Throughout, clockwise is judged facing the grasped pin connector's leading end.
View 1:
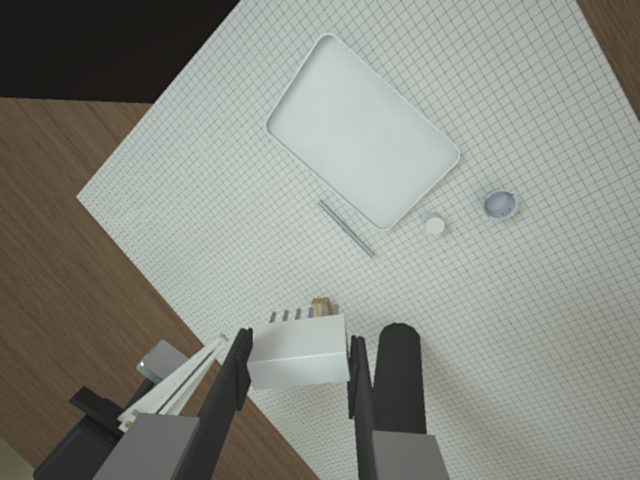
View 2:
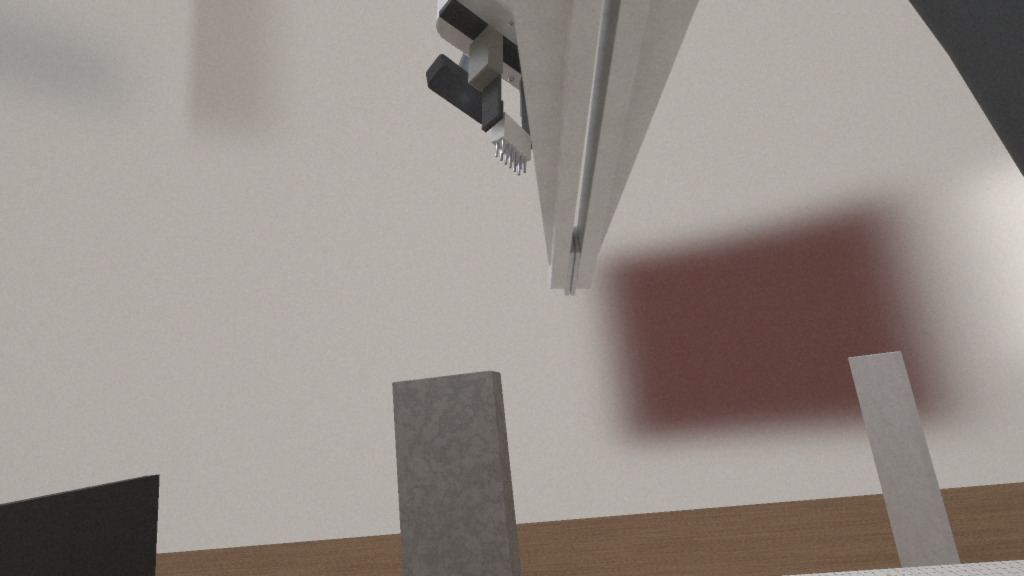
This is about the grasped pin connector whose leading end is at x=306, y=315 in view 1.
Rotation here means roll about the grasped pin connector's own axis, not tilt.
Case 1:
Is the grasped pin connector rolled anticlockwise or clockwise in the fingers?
clockwise
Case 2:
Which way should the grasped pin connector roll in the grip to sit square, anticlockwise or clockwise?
anticlockwise
